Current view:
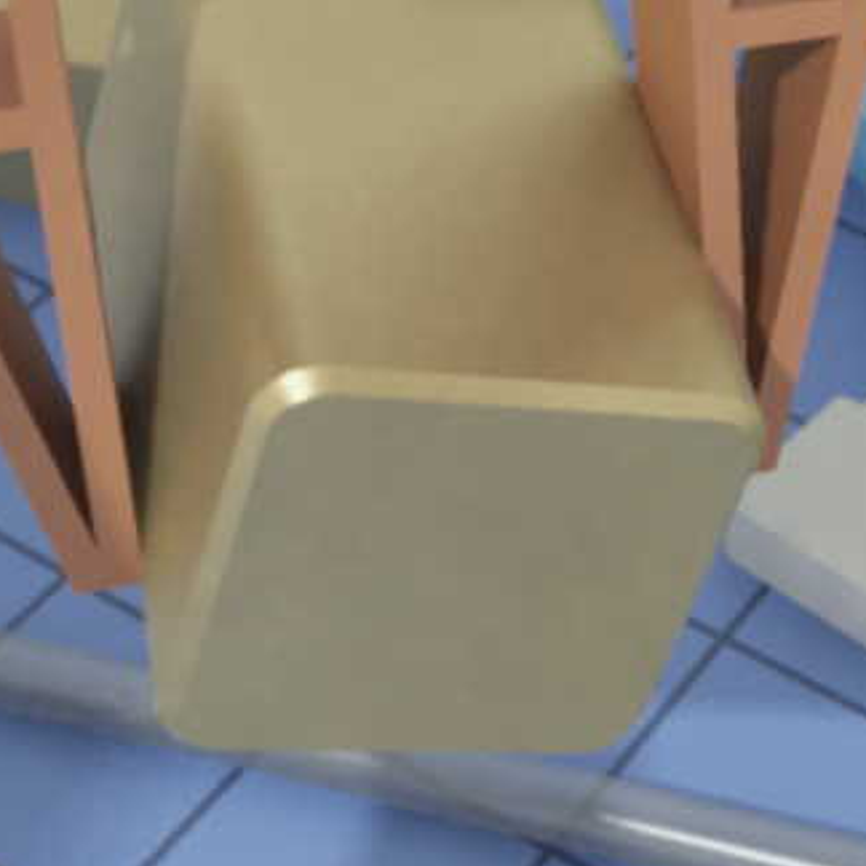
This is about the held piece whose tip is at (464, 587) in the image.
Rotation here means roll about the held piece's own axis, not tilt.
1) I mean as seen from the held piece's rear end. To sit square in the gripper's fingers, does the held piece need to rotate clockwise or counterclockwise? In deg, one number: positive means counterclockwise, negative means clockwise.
-18
